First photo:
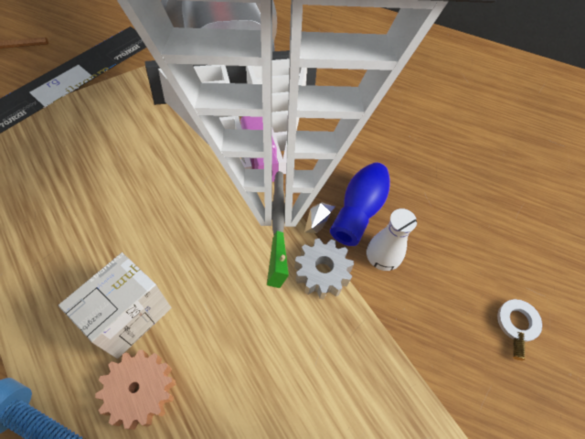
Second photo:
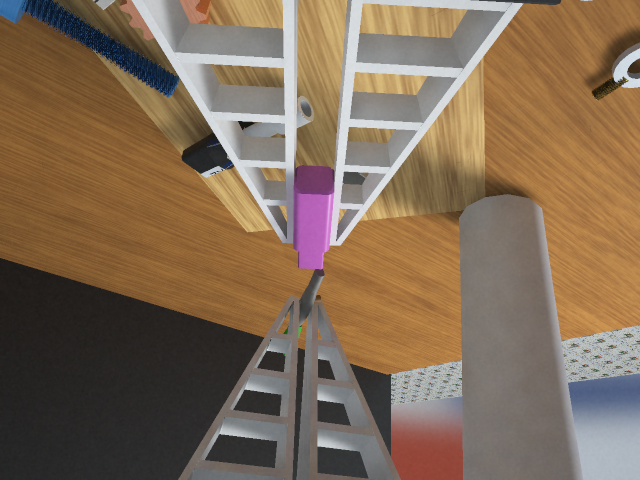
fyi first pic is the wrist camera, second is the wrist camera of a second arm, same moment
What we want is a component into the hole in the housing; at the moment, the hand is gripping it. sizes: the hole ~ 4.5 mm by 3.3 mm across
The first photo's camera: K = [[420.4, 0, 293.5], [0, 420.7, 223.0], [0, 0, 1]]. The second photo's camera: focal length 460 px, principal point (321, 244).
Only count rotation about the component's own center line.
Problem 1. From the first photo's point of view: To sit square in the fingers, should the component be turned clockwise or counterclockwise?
Counterclockwise
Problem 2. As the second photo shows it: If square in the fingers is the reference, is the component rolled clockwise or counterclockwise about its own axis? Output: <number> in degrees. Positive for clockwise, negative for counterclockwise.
-21
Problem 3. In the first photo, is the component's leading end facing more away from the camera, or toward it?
Away
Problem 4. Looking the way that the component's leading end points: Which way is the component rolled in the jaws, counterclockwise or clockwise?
Clockwise
